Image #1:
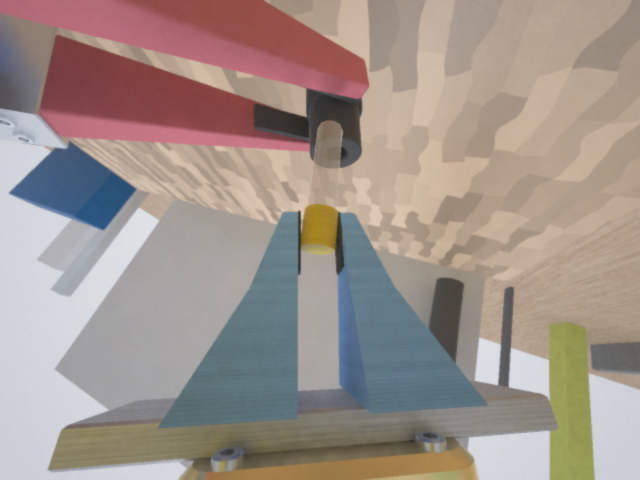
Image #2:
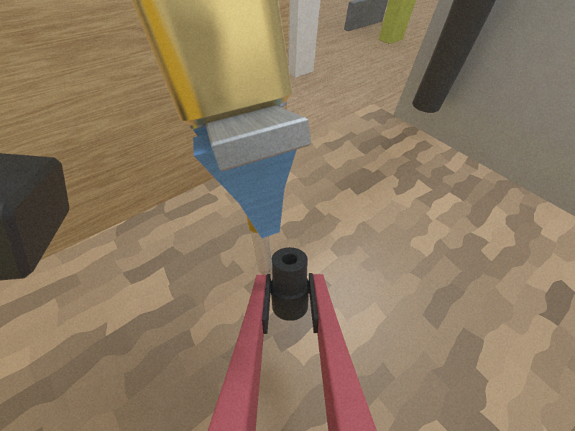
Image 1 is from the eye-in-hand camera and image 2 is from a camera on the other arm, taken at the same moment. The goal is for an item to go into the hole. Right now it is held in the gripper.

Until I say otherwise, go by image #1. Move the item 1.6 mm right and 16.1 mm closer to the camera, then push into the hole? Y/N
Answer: No. That move goes the wrong way. Tilt the item's back end 6 deg right and 4 deg farther from the camera, pivoting on its leading end. Shift the item 1.6 mm right and 16.1 mm farther from the camera. Then guide it straight in.
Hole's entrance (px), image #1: (335, 155)
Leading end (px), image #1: (330, 129)
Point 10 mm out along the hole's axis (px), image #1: (336, 177)
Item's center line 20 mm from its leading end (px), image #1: (324, 181)
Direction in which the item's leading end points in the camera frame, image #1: [0.10, -0.94, 0.31]
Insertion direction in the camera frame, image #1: [-0.02, -0.97, 0.25]
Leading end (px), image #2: (264, 268)
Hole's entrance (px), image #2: (289, 258)
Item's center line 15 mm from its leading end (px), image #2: (262, 248)
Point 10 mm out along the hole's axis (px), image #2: (289, 244)
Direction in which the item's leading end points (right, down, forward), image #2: [0.03, 0.78, 0.63]
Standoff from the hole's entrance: 1.2 mm
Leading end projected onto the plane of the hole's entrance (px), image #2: (264, 269)
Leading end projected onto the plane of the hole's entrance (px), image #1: (330, 126)
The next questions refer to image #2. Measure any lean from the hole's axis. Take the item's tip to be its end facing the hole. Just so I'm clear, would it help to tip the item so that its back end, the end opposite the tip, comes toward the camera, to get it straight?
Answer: No
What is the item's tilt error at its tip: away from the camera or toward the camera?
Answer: The tip is off by 8° away from the camera.
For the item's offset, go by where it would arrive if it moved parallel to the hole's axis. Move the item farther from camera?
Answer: Yes
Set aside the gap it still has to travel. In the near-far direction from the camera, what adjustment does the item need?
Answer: Move it farther from the camera.
